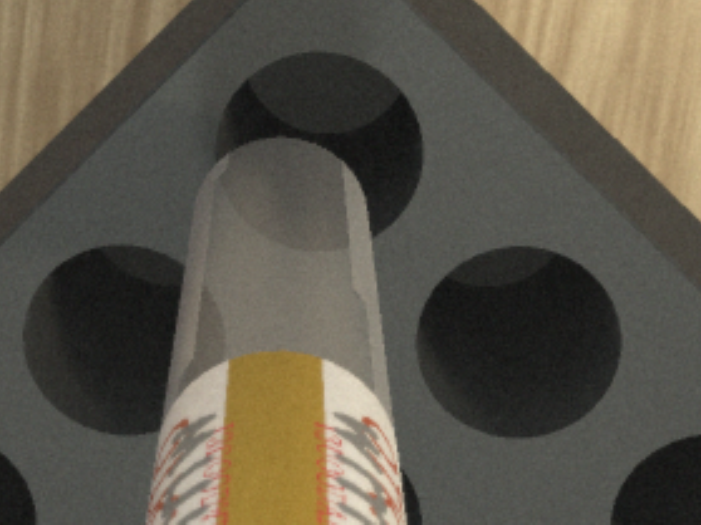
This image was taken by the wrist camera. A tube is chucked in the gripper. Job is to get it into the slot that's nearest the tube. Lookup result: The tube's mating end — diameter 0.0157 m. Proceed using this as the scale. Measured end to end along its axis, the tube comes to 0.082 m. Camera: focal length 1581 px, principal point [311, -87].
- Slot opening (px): [319, 152]
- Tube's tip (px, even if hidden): [280, 215]
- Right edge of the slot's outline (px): [422, 164]
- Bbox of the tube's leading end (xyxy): [203, 142, 357, 287]
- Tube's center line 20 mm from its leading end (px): [279, 316]
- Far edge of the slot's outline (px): [308, 251]
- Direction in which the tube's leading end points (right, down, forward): [-0.01, -0.21, 0.98]
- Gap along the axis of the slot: 6 mm
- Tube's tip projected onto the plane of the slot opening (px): [284, 191]
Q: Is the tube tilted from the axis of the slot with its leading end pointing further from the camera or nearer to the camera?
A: Nearer
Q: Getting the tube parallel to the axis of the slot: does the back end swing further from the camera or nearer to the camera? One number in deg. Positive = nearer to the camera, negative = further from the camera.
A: 2.1
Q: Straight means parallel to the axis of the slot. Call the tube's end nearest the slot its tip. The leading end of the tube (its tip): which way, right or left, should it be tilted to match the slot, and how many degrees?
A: Right, 2.7°
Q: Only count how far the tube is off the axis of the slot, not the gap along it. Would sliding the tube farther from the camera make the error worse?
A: Yes
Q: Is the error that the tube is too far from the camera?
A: Yes
